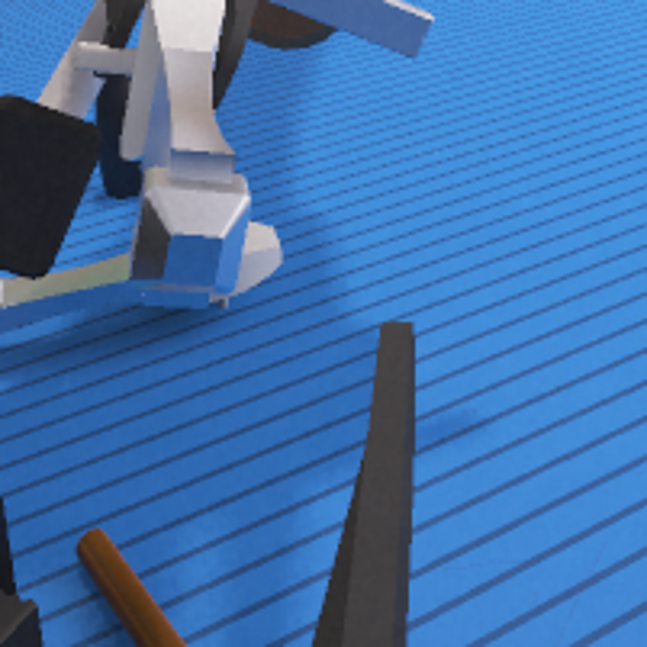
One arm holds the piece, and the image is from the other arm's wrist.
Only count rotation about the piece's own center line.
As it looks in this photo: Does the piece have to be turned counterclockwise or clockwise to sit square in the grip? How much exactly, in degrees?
13.5° clockwise
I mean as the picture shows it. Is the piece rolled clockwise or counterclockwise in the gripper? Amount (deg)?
13.5° counterclockwise
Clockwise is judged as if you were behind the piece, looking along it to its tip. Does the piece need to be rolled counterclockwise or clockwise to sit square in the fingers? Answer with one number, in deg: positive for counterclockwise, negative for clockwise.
13.5
